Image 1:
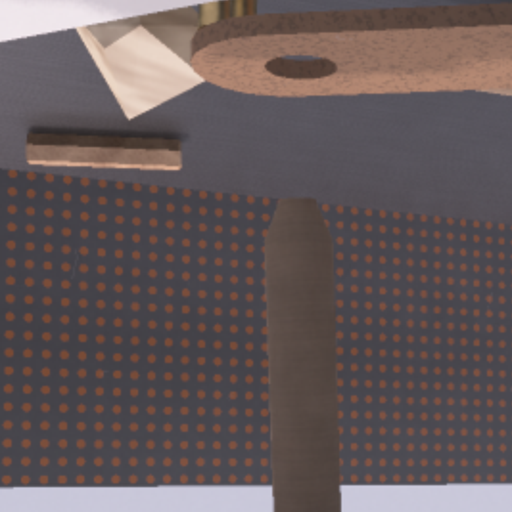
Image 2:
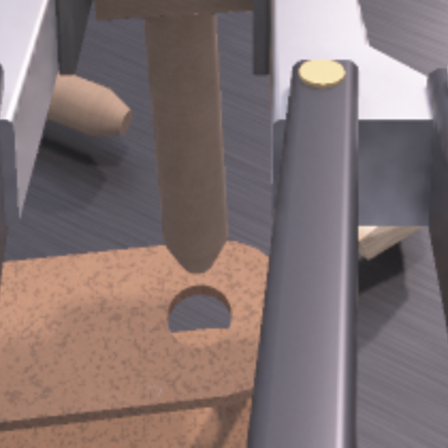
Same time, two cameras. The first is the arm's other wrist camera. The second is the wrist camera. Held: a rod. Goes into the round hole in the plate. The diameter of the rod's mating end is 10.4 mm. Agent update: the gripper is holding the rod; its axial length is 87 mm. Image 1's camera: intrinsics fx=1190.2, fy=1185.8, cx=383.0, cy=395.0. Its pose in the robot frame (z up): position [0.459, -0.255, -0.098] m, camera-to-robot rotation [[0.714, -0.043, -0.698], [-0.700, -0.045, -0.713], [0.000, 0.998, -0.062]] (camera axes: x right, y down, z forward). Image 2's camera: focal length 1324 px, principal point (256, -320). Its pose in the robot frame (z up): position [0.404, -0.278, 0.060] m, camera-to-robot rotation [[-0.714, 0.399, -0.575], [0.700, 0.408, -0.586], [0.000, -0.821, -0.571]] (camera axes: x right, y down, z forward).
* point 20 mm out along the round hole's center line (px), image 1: (300, 195)
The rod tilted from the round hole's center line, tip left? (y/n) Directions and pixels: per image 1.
yes
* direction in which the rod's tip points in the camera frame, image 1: [-0.03, -1.00, -0.05]
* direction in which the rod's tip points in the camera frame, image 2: [0.03, 0.88, 0.47]
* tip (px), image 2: (197, 259)
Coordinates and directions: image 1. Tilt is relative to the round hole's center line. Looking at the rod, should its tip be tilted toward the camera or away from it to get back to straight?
away
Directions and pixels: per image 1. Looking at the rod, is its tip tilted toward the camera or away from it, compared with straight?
toward
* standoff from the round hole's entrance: 21.3 mm
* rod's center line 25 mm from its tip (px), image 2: (189, 149)
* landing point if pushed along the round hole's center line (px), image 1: (298, 61)
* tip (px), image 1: (297, 199)
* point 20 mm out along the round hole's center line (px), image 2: (196, 248)
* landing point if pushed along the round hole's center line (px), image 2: (200, 330)
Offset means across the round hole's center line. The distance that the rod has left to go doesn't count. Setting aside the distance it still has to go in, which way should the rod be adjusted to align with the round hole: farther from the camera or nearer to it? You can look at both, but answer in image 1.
Farther
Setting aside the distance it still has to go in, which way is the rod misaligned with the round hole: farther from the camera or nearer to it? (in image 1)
Nearer
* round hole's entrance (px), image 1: (301, 67)
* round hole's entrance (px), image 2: (199, 315)
